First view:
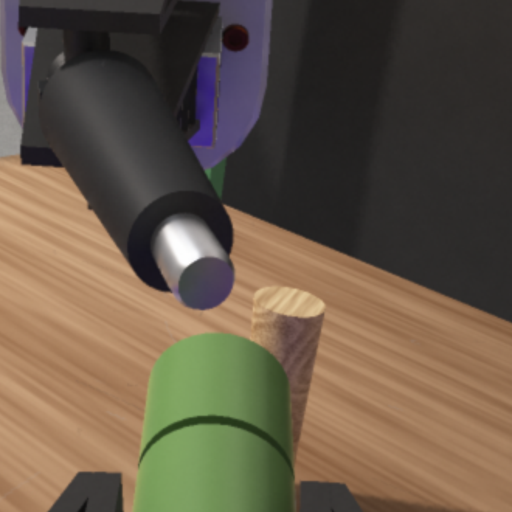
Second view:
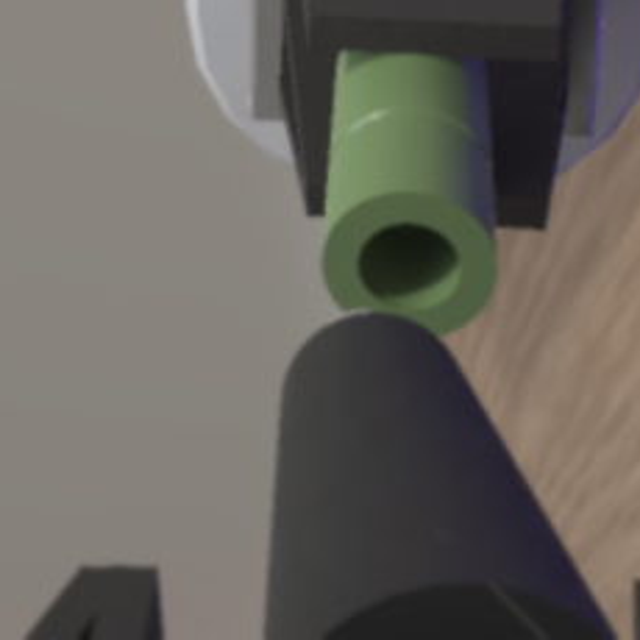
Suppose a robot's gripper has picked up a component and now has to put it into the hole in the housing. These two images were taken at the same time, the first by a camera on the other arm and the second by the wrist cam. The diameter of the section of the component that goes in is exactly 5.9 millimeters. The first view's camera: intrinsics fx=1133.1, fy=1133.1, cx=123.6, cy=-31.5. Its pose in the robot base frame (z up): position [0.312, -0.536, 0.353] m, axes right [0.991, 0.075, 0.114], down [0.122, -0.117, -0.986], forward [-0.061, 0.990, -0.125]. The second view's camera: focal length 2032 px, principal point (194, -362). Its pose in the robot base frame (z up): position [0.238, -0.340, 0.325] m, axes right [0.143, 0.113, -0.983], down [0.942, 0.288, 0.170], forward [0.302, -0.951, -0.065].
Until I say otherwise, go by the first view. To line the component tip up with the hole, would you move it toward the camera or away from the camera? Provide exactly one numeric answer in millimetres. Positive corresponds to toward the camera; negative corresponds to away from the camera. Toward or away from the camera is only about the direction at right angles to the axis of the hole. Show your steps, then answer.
The first view: tip at (206, 283), hole at (219, 392)
The second view: tip at (362, 354), hole at (409, 266)
Let g be the gap along the axis, d the offset away from the first view's camera, and s the offset to the right in the first view
s ≈ -1.5 mm
In the first view it looks 8.8 mm out along the axis: 0.64 g - 0.77 d - 0.01 s = 8.8
In the second view it looks -2.7 mm across the axis (right is positive): 1.0 d + 0.04 s = -2.7
Solving: g = 10.6 mm, d = -2.6 mm
So: -2.6
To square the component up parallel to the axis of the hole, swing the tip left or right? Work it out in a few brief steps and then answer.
Tip at (206, 283)
50 mm back along its center line: (94, 98)
If it were straight, that would be at (220, 53)
The difference has a component of 123.7 px left
At about 7.74 px/mm, that's 123.7 / 7.74 = 16.0 mm
Its rear end leans asin(16.0 / 50) = 19° that way, so its tip points right
So: left
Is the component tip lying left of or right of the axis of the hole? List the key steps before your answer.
Tip at (206, 283), hole at (219, 392)
Gap along the axis ≈ 10.6 mm
Pushed straight in, it lands at (201, 363)
Its miss has a component of 19.5 px left
Scale that way ≈ 12.73 px/mm
Offset = 19.5 / 12.73 = 1.5 mm
So: left
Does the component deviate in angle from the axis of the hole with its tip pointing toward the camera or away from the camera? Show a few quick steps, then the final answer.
Tip at (206, 283)
50 mm back along its center line: (94, 98)
If it were straight, that would be at (220, 53)
The difference has a component of 43.1 px away from the camera
At about 7.05 px/mm, that's 43.1 / 7.05 = 6.1 mm
Its rear end leans asin(6.1 / 50) = 7° that way, so its tip points toward the camera
So: toward
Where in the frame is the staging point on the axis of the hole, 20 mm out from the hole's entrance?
(224, 249)
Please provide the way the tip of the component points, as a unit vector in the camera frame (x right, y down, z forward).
[0.22, 0.21, -0.95]
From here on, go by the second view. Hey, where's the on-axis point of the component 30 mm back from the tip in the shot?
(417, 591)
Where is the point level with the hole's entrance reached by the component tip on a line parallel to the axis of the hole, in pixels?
(367, 246)
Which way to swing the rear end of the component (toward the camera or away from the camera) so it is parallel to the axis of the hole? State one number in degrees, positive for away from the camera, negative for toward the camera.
+19
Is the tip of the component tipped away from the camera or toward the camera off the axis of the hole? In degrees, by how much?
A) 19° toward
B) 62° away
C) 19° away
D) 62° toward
C
